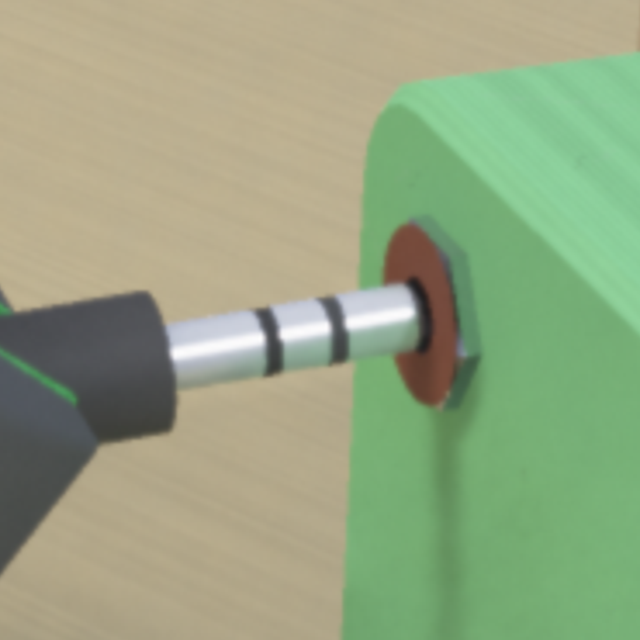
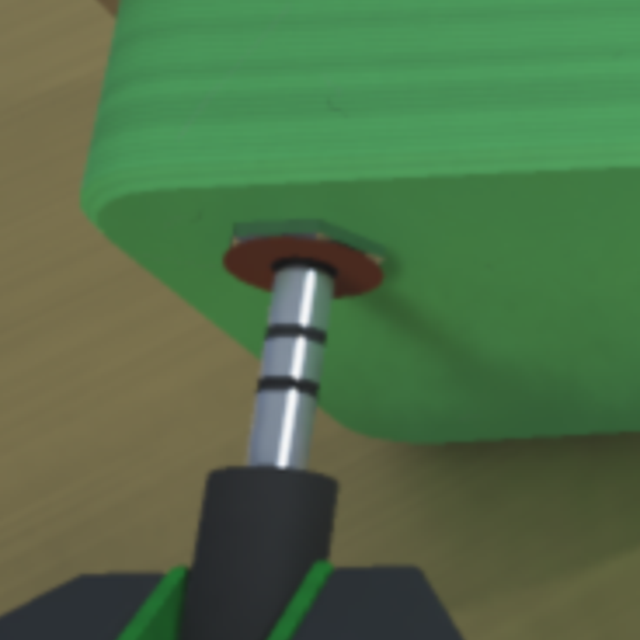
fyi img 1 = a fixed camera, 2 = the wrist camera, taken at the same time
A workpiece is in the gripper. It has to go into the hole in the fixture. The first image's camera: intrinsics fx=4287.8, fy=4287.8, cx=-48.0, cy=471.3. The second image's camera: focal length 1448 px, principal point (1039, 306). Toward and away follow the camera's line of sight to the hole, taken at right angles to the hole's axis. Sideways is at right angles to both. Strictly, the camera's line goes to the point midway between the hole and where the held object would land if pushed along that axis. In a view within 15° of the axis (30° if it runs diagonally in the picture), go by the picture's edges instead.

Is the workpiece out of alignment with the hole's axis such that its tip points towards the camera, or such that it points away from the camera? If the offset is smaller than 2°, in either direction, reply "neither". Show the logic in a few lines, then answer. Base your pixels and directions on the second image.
Tip at (306, 271)
20 mm back along its center line: (259, 576)
If it were straight, that would be at (265, 571)
The difference has a component of 5.2 px away from the camera
At about 3.91 px/mm, that's 5.2 / 3.91 = 1.3 mm
Its rear end leans asin(1.3 / 20) = 4° that way, so its tip points towards the camera
Final answer: Towards
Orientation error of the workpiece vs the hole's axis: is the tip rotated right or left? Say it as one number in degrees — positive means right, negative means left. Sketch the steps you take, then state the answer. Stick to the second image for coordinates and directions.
Tip at (306, 271)
20 mm back along its center line: (259, 576)
If it were straight, that would be at (265, 571)
The difference has a component of 5.0 px left
At about 18.55 px/mm, that's 5.0 / 18.55 = 0.3 mm
Its rear end leans asin(0.3 / 20) = 1° that way, so its tip points right
Final answer: 1
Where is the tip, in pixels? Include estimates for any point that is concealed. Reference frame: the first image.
(415, 316)
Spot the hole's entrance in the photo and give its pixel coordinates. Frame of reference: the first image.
(418, 315)
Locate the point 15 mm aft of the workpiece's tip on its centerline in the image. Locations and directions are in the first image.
(136, 365)
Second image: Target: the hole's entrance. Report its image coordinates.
(304, 269)
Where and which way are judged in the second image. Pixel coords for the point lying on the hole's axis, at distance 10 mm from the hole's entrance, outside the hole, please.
(285, 412)
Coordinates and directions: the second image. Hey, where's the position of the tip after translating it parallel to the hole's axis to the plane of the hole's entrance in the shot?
(306, 268)
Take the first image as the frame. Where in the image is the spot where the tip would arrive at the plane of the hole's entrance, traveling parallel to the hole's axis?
(419, 315)
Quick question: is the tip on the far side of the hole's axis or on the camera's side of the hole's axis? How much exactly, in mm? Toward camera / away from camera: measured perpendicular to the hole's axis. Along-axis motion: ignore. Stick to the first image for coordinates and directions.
Camera's side, 0.1 mm
